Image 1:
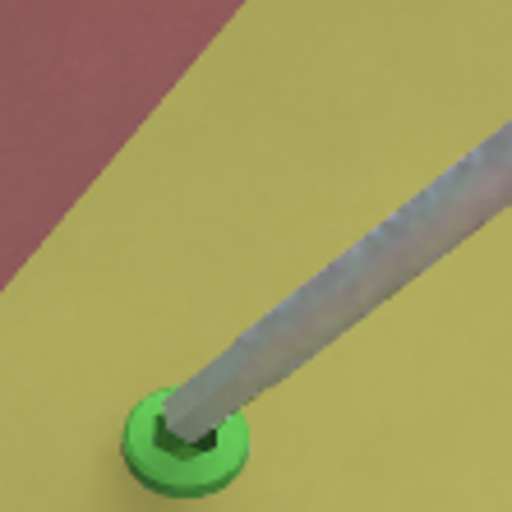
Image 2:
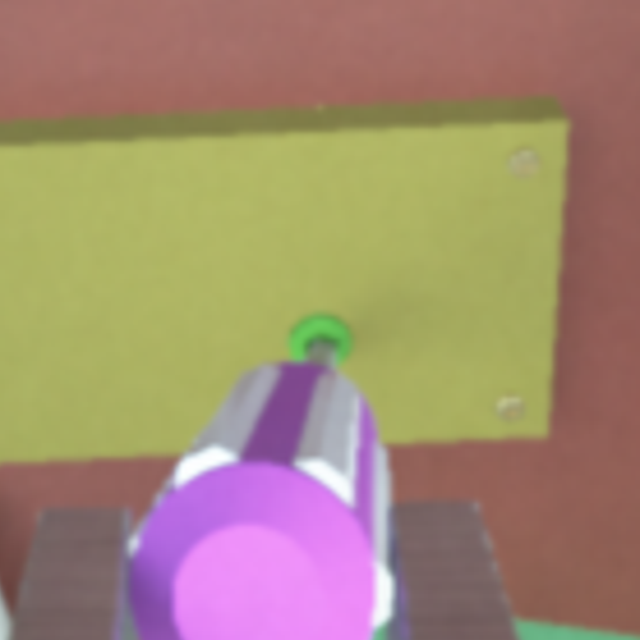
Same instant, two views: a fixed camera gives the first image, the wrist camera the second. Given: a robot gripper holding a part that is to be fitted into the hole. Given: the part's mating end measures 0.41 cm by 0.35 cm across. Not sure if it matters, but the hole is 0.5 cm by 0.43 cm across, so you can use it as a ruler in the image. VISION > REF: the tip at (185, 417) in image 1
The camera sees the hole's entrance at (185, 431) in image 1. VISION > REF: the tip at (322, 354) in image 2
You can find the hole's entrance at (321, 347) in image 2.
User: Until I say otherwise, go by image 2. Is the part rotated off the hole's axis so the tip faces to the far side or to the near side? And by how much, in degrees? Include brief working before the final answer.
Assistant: If it were straight, the part would be seen about 37° from end-on
It's seen about 6° from end-on
Its tail end leans 37 - 6 = 31° to the near side, so its tip points to the far side
Answer: Far side, 31°
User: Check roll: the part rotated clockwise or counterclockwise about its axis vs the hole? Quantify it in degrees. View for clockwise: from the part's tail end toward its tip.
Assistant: Counterclockwise, 16°
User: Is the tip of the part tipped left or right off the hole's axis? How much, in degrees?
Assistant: Right, 3°
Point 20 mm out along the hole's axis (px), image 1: (181, 245)
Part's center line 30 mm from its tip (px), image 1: (415, 236)
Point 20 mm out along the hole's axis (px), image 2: (336, 444)
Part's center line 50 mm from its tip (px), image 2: (307, 405)
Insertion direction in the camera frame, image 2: [-0.04, -0.42, 0.91]
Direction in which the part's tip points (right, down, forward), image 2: [0.09, 0.09, 0.99]
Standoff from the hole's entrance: 1.6 mm
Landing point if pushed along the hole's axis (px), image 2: (321, 347)
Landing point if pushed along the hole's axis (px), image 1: (185, 431)
